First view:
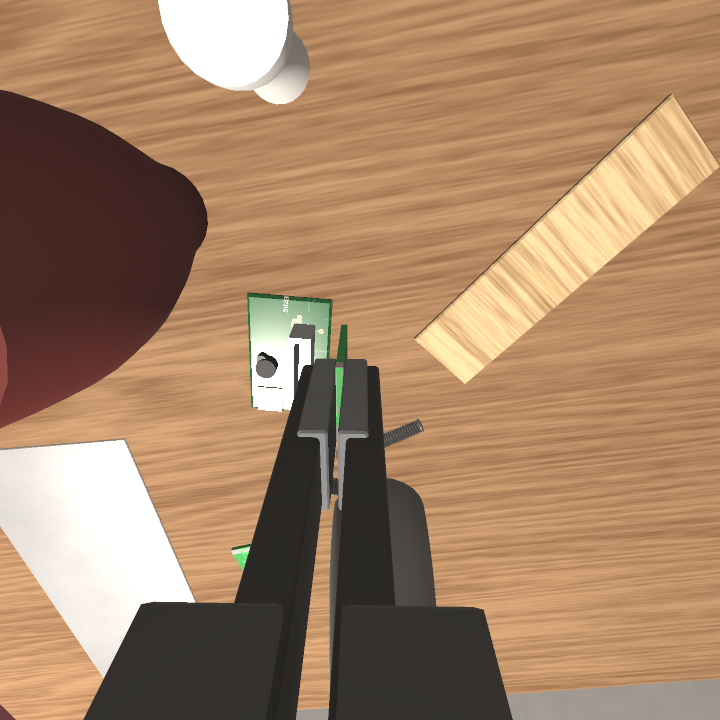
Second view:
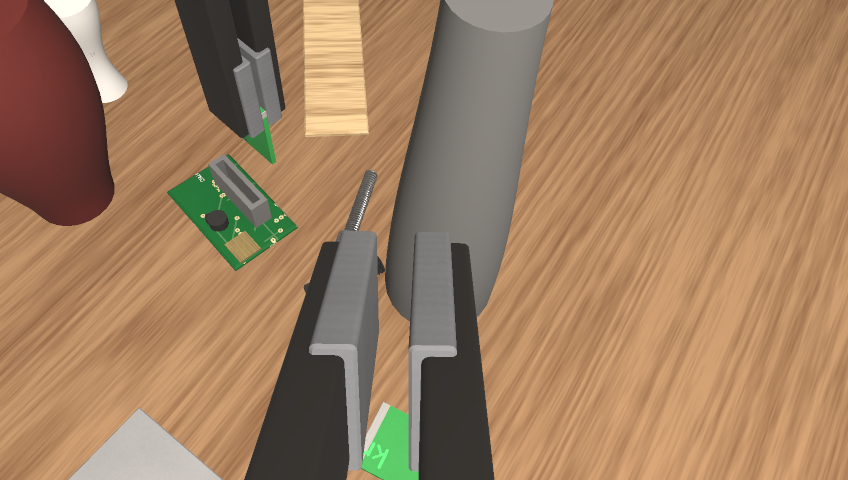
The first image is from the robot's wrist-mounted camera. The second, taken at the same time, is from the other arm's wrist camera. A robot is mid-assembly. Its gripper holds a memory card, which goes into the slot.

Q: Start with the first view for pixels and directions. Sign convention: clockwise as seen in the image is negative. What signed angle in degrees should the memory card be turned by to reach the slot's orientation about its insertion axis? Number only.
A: -4
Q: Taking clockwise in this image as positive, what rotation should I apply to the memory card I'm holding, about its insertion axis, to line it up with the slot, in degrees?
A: +4°
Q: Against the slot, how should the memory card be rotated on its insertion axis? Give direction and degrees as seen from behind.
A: Clockwise 4°
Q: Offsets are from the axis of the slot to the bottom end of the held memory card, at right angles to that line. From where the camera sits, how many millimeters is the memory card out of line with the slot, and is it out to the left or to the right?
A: 14.4 mm, to the right
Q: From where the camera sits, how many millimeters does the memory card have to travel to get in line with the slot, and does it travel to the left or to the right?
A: 14.4 mm, to the left
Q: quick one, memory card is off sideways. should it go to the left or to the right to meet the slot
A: to the left
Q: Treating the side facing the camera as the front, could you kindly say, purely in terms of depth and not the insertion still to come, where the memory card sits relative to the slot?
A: In front of it
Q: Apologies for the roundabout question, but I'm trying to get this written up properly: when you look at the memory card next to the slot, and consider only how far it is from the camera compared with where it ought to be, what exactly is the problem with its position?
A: It's too close to the camera
